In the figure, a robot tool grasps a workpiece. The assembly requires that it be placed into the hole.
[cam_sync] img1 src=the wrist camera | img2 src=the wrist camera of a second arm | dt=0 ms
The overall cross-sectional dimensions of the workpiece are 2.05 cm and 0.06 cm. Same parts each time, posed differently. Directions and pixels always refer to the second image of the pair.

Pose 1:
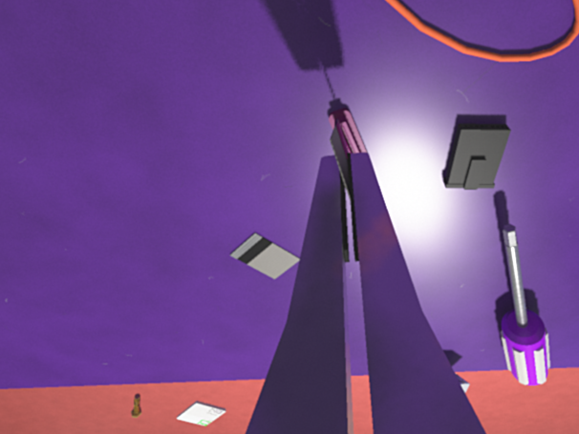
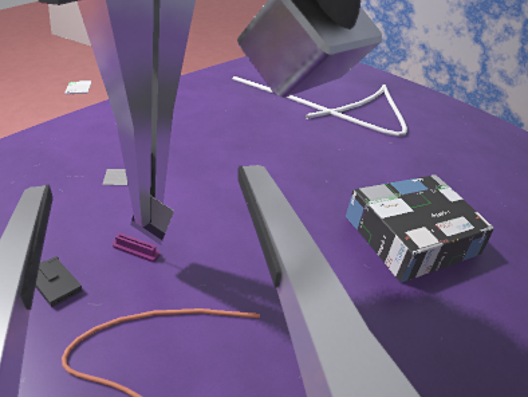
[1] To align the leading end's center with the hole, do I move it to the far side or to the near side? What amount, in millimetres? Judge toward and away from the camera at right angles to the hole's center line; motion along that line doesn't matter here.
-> Far side, 3.7 mm
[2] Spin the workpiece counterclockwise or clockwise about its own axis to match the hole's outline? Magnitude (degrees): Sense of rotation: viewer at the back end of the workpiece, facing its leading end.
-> Counterclockwise, 4°
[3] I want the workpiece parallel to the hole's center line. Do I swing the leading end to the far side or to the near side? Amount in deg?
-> Near side, 10°
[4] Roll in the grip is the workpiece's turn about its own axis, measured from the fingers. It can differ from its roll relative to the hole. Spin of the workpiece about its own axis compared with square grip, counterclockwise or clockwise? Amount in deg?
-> Counterclockwise, 12°
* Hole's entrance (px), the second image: (135, 241)

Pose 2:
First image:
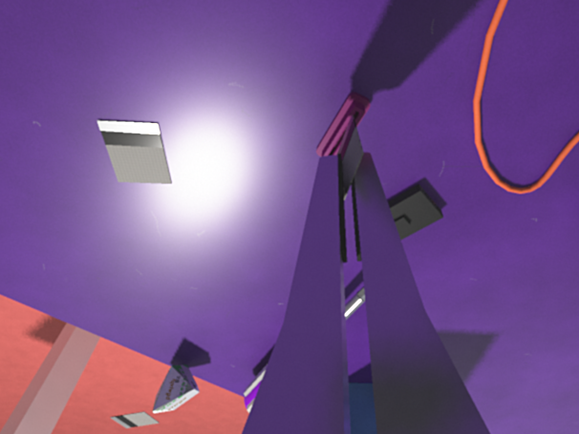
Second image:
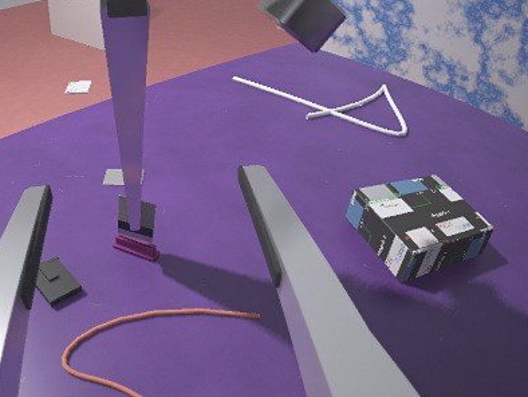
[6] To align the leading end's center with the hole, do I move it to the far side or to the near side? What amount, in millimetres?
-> Near side, 0.1 mm
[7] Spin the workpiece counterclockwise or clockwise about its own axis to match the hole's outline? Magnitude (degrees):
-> Clockwise, 10°
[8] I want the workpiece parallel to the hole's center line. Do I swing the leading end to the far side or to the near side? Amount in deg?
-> Near side, 4°
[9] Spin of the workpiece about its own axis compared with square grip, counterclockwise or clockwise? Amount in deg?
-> Clockwise, 24°
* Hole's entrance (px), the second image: (135, 241)

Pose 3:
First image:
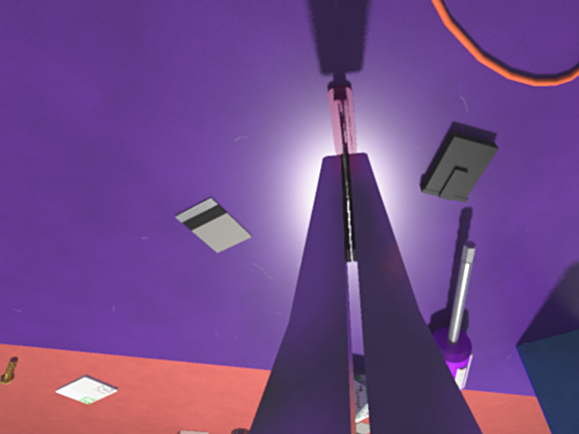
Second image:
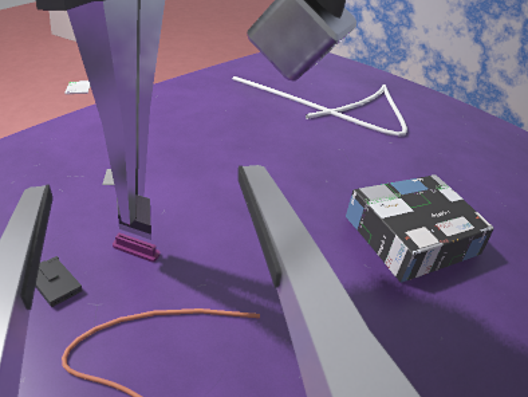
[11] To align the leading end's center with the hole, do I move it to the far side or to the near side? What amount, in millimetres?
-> 0.0 mm
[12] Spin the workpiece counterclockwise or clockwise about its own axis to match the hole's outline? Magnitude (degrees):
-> 0°
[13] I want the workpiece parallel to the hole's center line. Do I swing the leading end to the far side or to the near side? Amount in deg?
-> 0°
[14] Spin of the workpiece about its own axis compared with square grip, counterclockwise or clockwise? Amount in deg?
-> 0°
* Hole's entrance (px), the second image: (135, 241)
